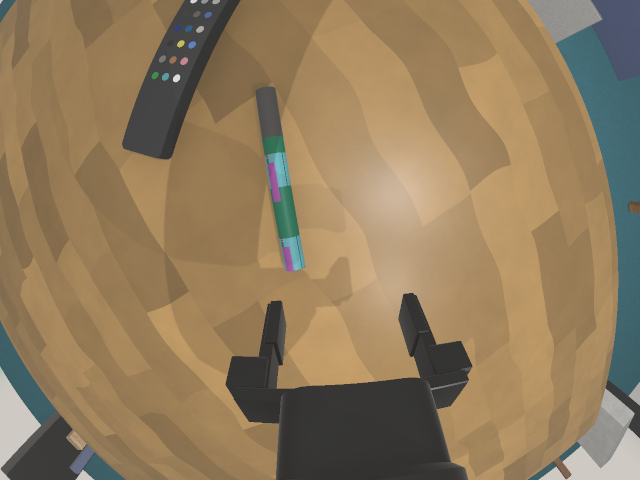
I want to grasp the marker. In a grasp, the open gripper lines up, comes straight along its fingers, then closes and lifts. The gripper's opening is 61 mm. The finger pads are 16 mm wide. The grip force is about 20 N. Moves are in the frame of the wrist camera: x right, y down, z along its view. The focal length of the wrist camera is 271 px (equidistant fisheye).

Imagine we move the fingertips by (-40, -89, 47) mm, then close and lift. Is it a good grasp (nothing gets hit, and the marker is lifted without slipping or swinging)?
No

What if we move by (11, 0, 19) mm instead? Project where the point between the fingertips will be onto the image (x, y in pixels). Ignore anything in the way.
(358, 302)

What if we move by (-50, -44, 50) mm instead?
(265, 229)
